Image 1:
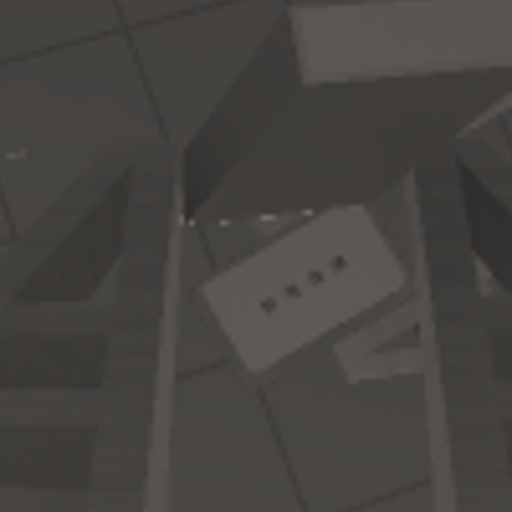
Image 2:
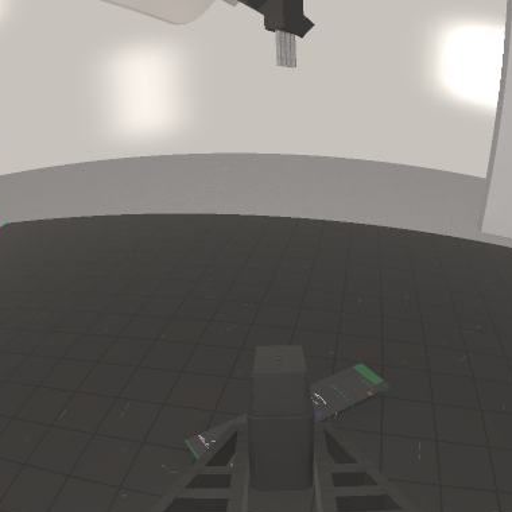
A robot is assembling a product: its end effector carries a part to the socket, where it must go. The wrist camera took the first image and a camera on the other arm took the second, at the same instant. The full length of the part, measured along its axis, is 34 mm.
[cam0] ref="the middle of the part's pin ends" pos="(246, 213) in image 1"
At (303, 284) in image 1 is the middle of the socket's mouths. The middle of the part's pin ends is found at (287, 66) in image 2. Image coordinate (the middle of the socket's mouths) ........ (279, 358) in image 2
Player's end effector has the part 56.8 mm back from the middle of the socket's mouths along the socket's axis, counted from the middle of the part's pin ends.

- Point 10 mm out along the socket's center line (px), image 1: (304, 278)
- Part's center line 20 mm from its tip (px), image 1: (335, 121)
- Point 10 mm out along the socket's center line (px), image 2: (278, 307)
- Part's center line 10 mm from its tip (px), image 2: (284, 18)
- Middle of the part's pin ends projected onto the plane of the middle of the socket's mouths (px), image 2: (293, 353)
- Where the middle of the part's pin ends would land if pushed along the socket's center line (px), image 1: (265, 273)

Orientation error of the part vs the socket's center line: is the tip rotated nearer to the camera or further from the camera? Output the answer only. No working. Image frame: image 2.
Further

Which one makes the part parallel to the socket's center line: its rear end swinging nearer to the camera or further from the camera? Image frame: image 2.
Further

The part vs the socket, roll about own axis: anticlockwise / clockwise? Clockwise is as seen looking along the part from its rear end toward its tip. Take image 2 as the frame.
Clockwise

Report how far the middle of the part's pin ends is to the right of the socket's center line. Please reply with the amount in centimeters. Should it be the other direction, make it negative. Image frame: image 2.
+0.27

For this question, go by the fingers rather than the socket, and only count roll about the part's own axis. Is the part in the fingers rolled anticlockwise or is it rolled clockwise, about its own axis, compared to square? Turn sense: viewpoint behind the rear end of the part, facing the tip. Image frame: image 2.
Anticlockwise

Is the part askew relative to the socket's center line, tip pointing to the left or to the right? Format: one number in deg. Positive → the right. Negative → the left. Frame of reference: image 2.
+1

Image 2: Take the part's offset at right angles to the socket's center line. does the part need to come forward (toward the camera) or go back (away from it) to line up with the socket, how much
forward, 2.7 mm

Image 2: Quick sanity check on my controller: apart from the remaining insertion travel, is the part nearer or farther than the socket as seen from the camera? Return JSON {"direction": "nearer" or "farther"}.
{"direction": "farther"}
